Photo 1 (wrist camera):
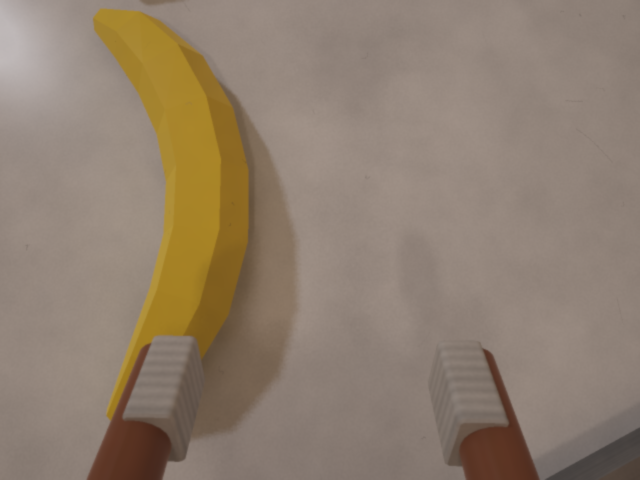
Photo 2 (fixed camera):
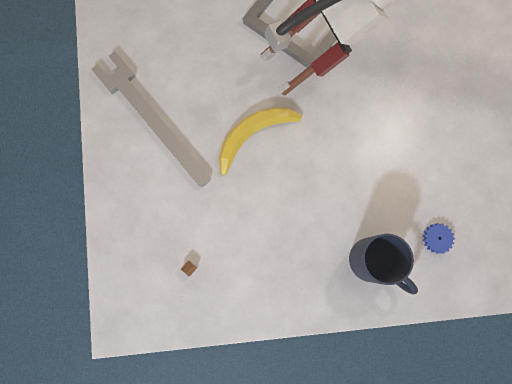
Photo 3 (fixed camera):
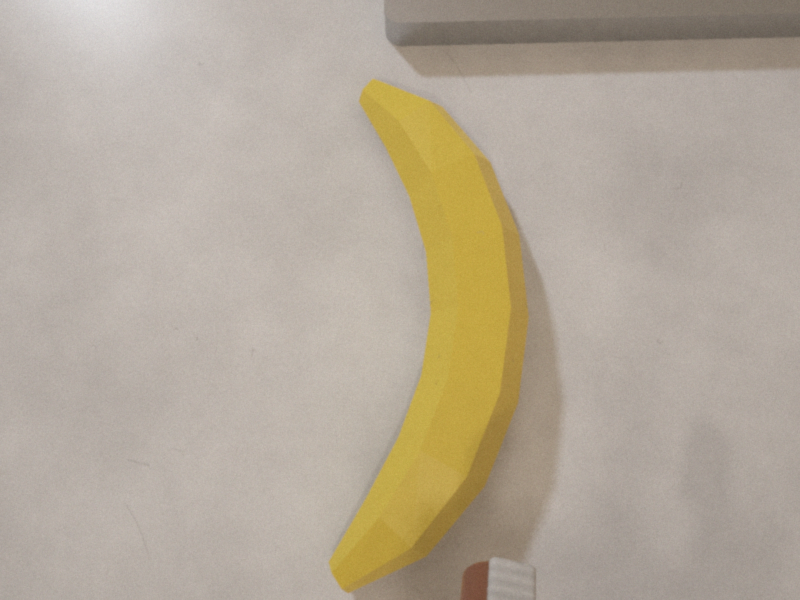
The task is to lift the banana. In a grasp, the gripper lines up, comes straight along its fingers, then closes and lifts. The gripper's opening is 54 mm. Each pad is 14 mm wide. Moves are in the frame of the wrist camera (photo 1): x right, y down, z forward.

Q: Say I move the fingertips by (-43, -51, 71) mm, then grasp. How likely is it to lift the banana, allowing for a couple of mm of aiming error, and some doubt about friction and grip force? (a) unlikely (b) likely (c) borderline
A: b

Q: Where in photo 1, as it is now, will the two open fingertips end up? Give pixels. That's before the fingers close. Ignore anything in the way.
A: (139, 181) and (278, 184)

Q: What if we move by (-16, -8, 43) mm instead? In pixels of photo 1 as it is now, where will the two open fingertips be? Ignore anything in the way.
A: (184, 302) and (349, 304)

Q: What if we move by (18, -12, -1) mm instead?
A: (278, 307) and (512, 311)
